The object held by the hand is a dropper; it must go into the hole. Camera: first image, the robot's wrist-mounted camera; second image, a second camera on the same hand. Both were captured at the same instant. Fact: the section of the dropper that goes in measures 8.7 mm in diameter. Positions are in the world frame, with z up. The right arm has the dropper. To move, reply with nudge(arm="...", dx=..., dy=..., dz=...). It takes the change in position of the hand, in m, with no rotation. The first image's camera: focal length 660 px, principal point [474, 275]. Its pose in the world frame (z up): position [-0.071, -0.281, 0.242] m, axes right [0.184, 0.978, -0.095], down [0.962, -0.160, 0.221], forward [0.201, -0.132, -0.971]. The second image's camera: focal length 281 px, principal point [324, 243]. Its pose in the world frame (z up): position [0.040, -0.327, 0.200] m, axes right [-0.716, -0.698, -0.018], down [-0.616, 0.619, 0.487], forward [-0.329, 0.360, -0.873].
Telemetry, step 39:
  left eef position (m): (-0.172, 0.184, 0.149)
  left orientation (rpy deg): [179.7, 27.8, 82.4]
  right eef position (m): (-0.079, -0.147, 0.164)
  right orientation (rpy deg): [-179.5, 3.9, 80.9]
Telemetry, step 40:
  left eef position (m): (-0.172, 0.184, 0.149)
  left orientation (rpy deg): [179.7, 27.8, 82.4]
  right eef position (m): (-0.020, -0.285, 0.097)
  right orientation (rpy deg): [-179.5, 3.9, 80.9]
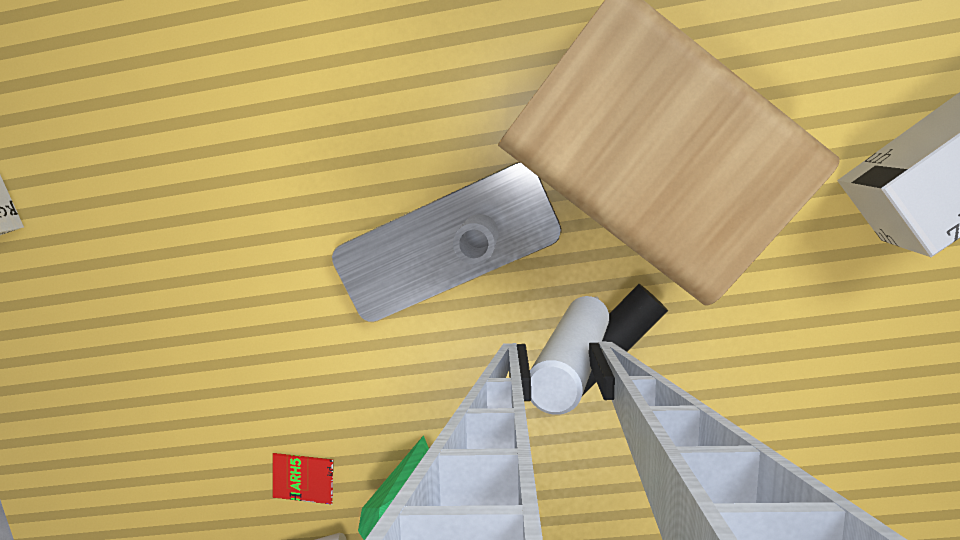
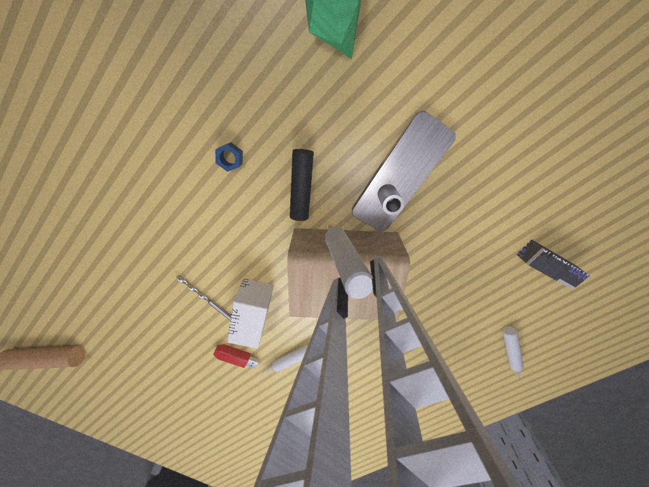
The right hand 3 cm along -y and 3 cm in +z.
nudge(arm="right", dx=0.000, dy=-0.030, dz=0.030)
